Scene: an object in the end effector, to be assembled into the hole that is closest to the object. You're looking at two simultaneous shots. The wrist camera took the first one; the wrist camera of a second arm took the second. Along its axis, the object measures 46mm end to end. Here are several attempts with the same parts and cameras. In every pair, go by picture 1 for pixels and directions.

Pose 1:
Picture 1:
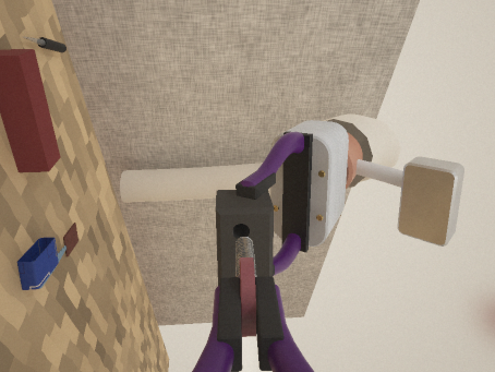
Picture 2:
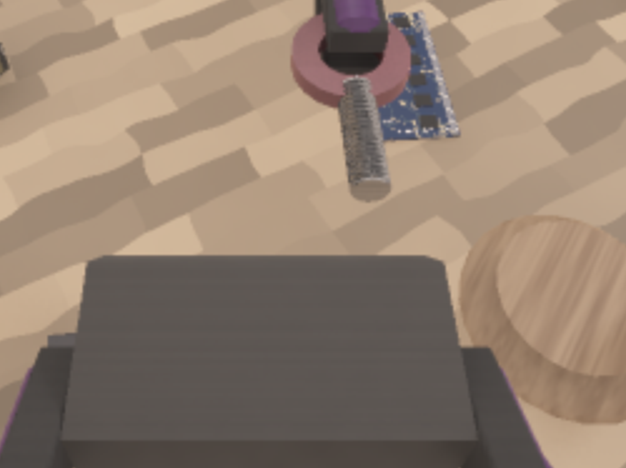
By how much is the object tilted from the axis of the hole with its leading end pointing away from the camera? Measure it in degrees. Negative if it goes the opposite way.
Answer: -1

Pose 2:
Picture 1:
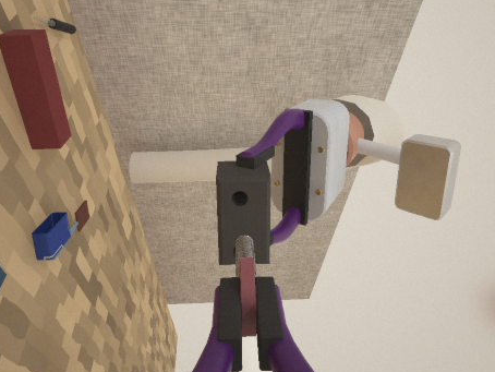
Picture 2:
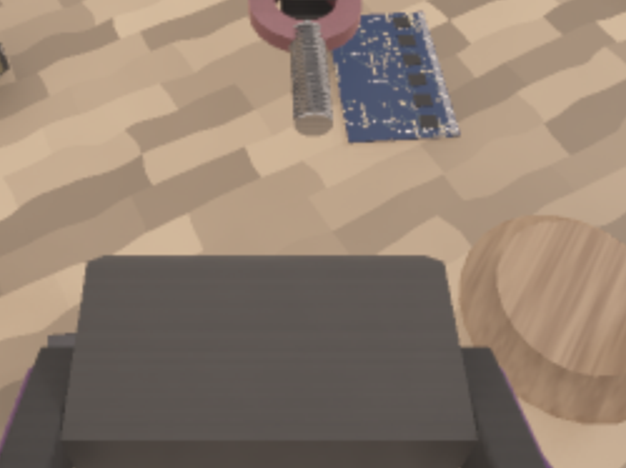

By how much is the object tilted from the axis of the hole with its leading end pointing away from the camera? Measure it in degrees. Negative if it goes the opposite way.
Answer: 0

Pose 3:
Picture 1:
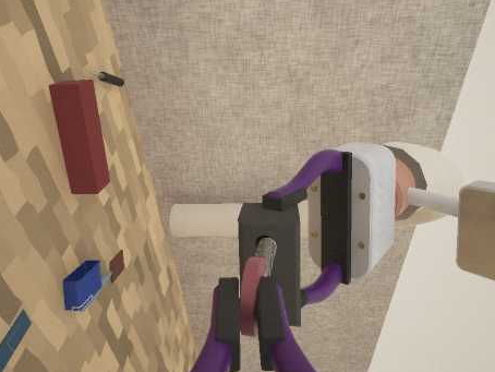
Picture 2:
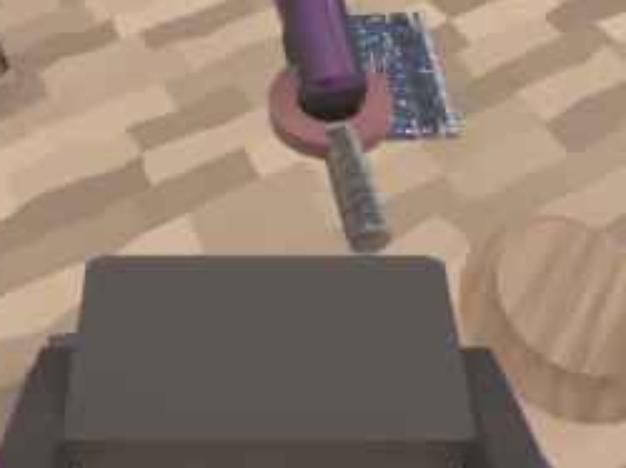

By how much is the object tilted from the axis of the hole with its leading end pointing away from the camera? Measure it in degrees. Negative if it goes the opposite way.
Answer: -8

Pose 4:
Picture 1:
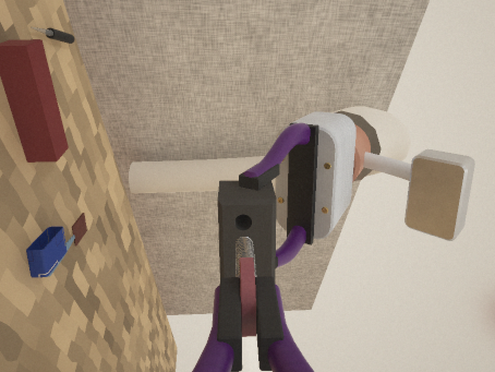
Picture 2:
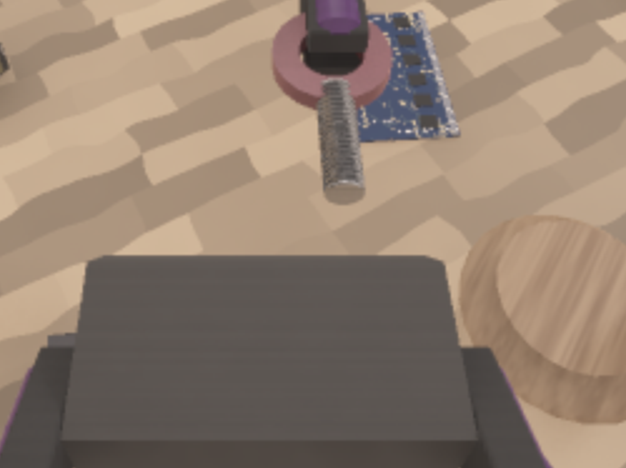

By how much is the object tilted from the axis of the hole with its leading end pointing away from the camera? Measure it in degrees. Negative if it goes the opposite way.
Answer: 0
